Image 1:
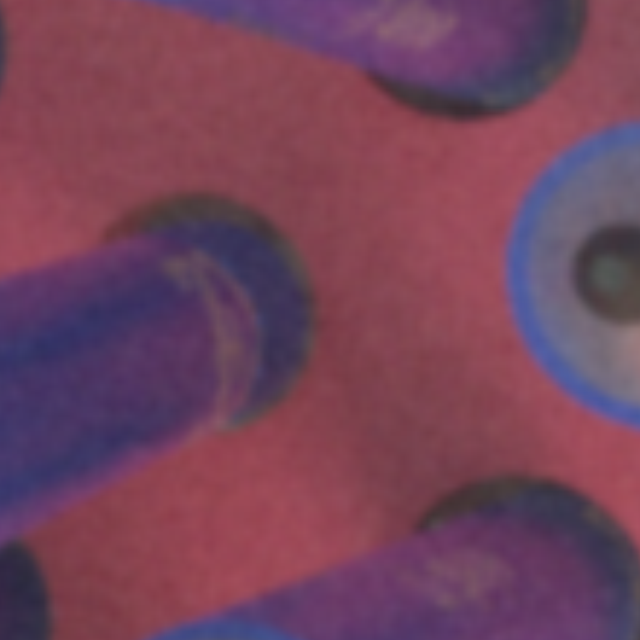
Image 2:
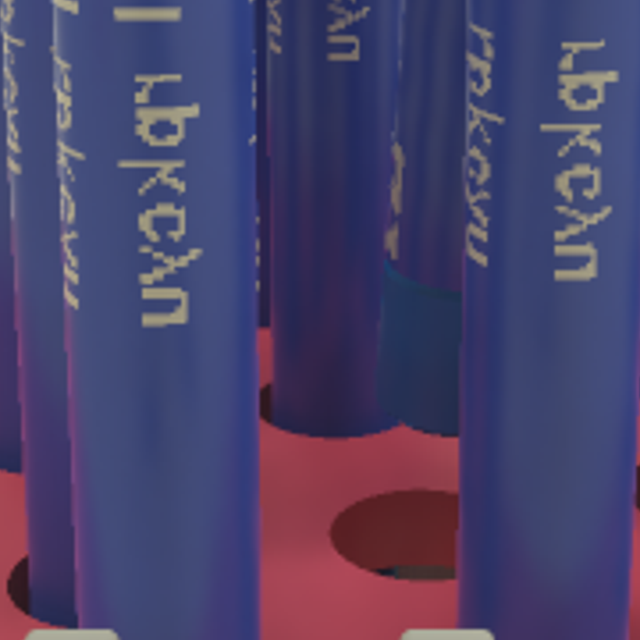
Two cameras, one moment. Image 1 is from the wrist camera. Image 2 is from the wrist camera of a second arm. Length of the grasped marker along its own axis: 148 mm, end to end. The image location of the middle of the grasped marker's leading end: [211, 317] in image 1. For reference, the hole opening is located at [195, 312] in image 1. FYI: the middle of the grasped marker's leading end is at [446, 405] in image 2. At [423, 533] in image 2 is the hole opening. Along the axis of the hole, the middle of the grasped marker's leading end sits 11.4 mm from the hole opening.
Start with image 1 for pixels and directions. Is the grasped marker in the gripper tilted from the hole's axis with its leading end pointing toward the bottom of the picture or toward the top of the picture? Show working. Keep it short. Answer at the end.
Leading end at [211, 317]
30 mm back along its center line: [92, 366]
If it were straight, that would be at [105, 321]
The difference has a component of 45.5 px toward the bottom of the picture
At about 16.76 px/mm, that's 45.5 / 16.76 = 2.7 mm
Its back end leans asin(2.7 / 30) = 5° that way, so its leading end points toward the top of the picture
Answer: up
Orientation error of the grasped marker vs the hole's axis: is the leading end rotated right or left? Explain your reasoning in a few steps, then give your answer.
Leading end at [211, 317]
30 mm back along its center line: [92, 366]
If it were straight, that would be at [105, 321]
The difference has a component of 15.4 px left
At about 16.29 px/mm, that's 15.4 / 16.29 = 0.9 mm
Its back end leans asin(0.9 / 30) = 2° that way, so its leading end points right
Answer: right
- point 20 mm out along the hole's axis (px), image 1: [130, 314]
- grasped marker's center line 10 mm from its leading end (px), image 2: [455, 307]
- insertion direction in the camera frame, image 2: [0.00, 0.96, 0.29]
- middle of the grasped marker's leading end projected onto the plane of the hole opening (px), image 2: [444, 518]
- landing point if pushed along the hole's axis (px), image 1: [246, 315]
